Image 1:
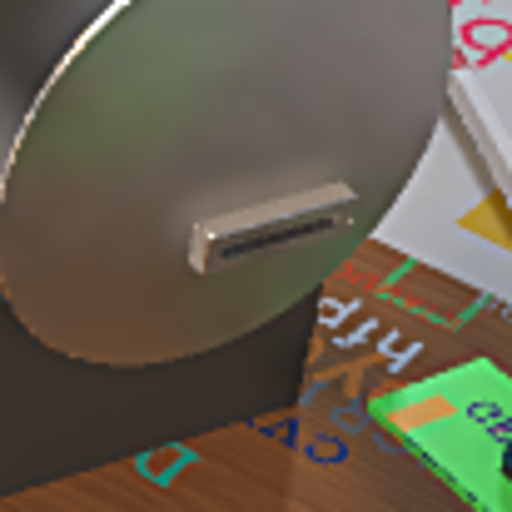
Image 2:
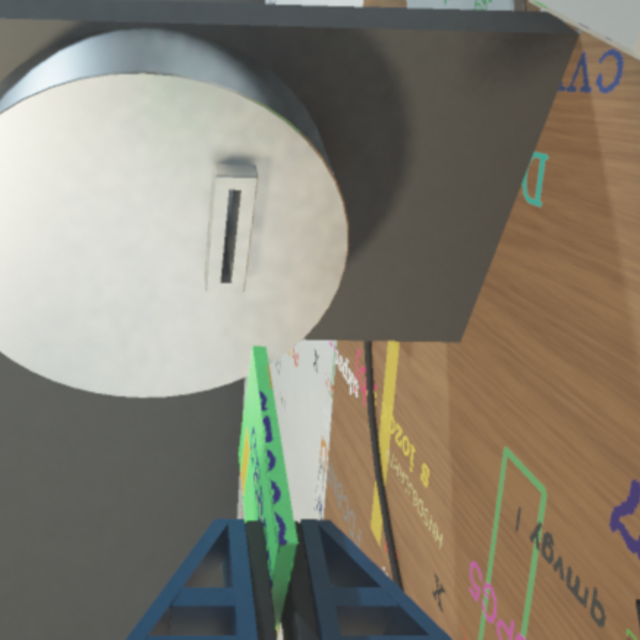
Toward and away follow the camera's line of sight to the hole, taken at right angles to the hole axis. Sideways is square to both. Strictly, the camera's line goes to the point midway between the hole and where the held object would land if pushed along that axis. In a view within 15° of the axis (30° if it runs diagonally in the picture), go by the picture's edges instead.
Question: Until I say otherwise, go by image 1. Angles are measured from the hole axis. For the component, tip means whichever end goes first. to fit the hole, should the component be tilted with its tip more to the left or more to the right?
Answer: right
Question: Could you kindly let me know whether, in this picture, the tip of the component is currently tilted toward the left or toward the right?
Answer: The tip is tilted toward the left.
